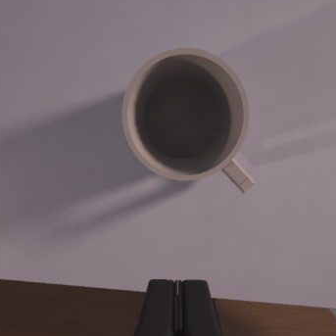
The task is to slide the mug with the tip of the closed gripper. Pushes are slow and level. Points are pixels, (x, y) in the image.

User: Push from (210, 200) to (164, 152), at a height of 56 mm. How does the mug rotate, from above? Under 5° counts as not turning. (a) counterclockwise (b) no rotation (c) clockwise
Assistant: c
